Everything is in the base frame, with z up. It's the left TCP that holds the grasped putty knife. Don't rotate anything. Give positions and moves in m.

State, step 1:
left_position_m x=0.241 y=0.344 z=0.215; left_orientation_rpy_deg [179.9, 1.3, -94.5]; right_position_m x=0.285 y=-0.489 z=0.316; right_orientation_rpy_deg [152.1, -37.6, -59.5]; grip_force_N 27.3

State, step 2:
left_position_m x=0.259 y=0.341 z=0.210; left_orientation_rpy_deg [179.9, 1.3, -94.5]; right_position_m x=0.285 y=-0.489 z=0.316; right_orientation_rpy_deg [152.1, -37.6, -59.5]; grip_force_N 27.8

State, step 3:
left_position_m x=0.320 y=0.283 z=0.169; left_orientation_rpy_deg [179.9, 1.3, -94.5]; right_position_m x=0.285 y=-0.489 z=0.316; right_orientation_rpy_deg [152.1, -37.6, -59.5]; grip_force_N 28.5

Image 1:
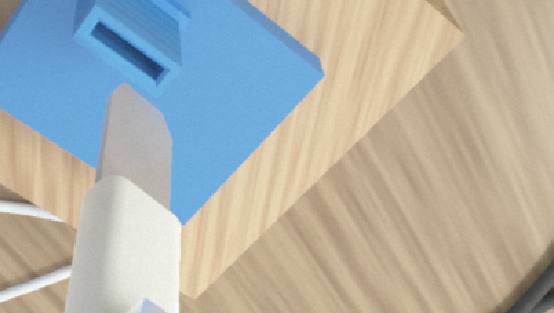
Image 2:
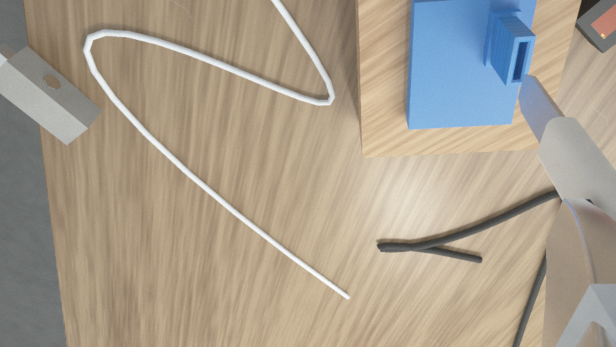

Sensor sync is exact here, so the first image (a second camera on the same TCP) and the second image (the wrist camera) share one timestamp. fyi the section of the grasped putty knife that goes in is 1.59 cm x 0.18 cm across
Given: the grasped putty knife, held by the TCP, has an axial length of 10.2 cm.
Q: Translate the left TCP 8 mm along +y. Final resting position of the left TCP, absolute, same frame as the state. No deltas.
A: x=0.320 y=0.291 z=0.169
